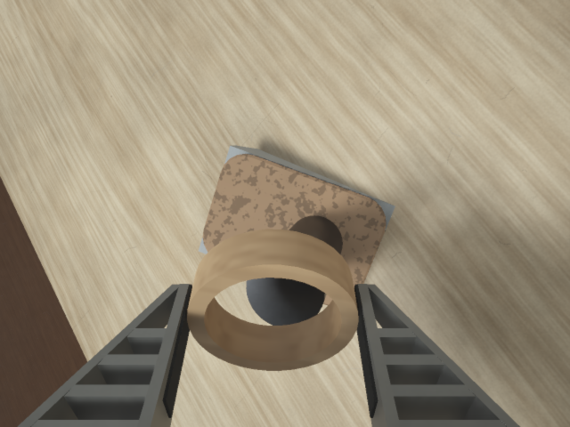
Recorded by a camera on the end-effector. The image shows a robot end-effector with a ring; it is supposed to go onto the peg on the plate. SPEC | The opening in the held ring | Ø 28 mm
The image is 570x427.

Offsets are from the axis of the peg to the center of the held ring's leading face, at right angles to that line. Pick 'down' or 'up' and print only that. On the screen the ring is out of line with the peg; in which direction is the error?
up
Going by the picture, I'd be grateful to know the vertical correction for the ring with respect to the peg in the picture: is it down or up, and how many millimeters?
Down, 7.7 mm
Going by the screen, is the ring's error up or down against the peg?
The error is up on the screen.
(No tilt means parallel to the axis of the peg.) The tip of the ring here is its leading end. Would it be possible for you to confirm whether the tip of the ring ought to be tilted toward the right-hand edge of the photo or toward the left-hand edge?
It ought to be tilted toward the right-hand edge.
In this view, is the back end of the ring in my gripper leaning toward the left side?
No
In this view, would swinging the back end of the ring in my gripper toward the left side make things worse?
No
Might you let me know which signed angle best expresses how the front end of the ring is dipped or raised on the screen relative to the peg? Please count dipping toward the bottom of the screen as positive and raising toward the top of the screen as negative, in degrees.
-29°
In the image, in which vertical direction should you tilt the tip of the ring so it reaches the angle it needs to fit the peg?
Down
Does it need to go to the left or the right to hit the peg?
left
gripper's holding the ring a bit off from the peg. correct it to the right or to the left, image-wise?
to the left
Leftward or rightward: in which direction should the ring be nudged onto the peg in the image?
Leftward
